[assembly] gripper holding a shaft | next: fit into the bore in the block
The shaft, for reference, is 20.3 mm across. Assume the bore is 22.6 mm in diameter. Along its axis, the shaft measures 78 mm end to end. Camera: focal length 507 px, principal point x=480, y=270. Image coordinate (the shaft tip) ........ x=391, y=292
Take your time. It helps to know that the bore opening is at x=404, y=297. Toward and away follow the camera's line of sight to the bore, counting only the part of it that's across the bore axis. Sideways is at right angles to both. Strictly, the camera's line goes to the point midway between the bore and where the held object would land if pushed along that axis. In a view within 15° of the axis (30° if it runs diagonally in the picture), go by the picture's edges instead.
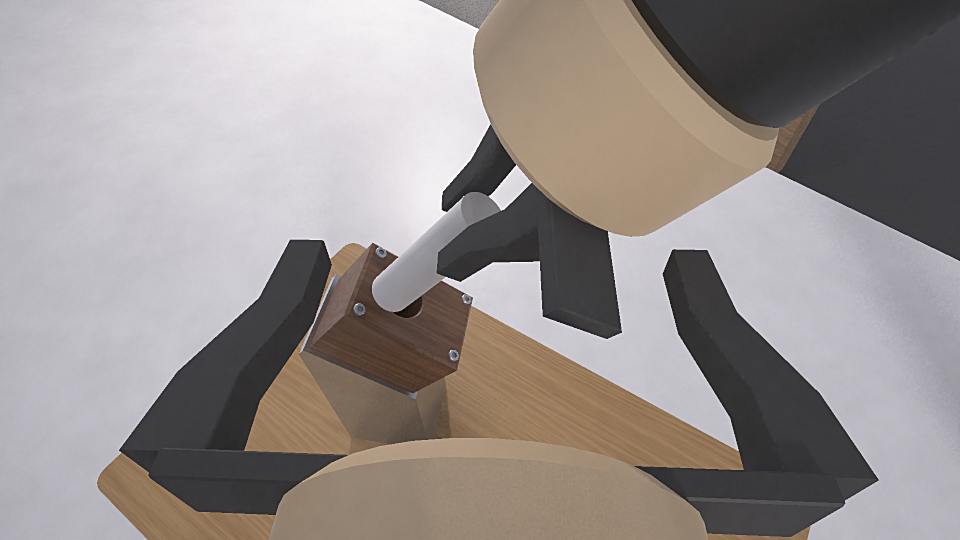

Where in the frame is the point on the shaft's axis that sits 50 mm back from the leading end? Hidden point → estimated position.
x=444, y=247
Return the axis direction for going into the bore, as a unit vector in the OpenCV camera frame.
[-0.57, 0.42, 0.70]
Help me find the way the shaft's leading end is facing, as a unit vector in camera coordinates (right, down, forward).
[-0.57, 0.40, 0.71]
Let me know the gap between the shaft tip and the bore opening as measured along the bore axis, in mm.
11.6 mm
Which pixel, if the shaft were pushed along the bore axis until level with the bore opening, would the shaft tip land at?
x=380, y=301
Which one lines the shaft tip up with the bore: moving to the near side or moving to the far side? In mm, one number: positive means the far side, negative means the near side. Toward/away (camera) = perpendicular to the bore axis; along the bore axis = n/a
12.6
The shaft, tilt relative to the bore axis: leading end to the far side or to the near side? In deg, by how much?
far side, 1°
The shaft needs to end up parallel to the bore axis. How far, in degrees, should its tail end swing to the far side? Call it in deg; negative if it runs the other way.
1
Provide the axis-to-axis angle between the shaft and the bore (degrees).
1°
